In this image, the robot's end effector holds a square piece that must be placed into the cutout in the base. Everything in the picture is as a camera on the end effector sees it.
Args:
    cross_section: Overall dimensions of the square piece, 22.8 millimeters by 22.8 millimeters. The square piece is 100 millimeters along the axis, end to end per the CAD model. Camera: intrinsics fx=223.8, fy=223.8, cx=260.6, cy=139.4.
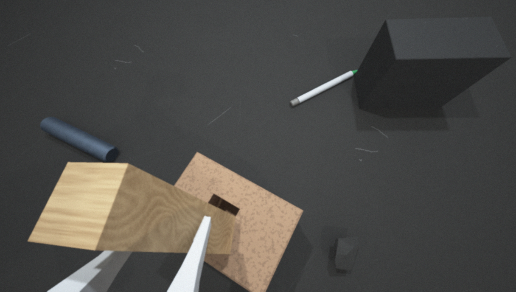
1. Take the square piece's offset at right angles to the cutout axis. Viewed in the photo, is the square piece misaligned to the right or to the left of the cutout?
Right

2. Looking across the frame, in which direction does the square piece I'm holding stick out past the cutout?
To the right.

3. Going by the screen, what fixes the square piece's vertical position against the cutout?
Bring it higher

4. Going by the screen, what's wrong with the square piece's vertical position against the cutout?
It's low

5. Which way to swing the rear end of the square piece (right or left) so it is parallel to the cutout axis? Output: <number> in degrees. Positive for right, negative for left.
10

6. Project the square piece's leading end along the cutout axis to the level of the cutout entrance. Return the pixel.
(220, 232)

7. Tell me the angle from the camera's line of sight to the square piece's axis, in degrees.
23°

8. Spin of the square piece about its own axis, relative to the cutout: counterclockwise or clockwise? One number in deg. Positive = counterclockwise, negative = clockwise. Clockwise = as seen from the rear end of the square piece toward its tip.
24

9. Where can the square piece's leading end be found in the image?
(216, 233)

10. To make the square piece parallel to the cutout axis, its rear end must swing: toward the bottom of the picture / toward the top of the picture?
down

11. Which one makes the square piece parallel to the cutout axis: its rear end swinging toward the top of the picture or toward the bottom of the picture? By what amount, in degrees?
down, 6°

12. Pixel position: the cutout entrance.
(218, 215)

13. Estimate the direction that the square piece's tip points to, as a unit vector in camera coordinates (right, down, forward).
[0.21, 0.45, 0.87]

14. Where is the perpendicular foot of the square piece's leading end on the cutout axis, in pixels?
(214, 214)

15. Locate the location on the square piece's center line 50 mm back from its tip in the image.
(176, 223)
